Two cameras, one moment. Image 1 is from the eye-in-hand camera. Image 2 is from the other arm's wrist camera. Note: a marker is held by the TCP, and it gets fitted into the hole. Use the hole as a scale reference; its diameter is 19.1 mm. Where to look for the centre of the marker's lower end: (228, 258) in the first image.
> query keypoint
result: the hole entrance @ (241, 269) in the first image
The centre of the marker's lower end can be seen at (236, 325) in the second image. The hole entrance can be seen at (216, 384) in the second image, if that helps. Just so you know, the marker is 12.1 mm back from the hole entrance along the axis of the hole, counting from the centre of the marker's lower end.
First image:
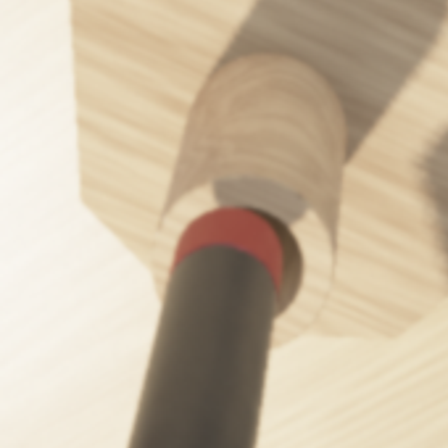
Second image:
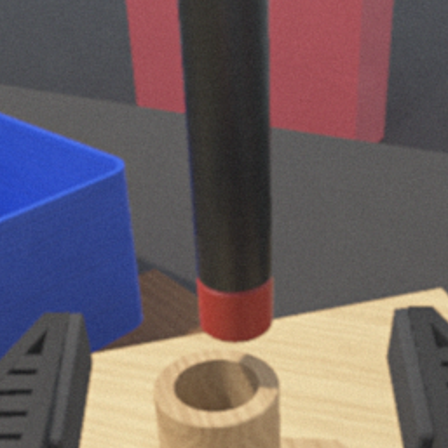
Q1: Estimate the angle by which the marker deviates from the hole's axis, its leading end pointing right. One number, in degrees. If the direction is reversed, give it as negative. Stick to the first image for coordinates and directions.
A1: 0
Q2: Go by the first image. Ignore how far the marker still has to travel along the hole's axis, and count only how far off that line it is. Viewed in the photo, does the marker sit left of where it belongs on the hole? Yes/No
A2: Yes
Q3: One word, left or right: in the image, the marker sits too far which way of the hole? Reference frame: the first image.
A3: left
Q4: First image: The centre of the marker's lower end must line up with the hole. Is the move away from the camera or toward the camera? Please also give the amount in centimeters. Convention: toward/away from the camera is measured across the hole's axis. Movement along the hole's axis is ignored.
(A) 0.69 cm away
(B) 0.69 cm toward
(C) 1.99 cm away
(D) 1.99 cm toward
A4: A
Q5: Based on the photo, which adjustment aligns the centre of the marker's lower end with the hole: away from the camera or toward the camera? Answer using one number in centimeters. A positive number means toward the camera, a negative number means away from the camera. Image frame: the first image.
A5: -0.69
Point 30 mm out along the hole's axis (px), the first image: (224, 366)
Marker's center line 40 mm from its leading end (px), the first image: (201, 399)
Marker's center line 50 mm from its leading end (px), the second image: (227, 98)
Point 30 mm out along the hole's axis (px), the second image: (209, 266)
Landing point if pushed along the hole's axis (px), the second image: (238, 369)
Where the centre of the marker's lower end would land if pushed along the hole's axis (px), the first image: (235, 222)
